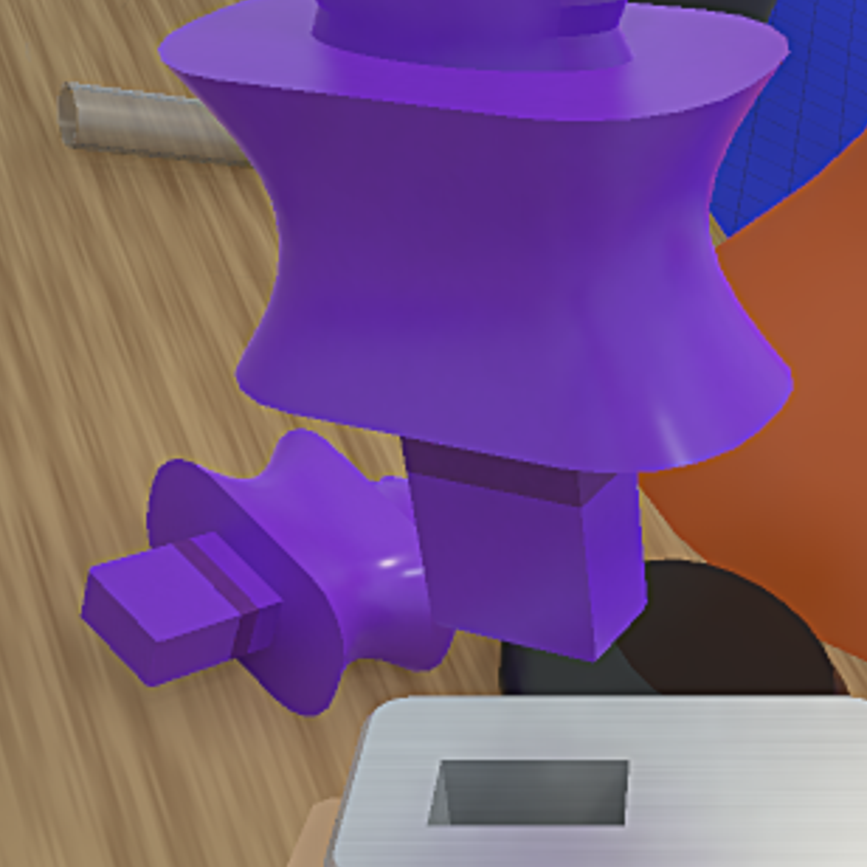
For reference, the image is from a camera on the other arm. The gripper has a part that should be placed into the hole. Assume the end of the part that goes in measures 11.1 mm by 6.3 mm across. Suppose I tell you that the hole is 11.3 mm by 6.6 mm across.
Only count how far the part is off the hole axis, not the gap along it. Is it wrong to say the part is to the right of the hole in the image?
No
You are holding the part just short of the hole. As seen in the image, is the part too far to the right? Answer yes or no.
Yes
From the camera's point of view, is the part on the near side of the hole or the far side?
The far side.
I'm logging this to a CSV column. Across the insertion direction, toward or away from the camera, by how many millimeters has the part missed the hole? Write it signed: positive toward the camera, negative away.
-8.2
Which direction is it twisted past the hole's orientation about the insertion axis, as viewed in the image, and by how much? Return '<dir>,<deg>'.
clockwise,25.1
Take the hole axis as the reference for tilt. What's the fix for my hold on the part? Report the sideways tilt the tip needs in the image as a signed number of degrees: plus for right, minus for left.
-1.9°
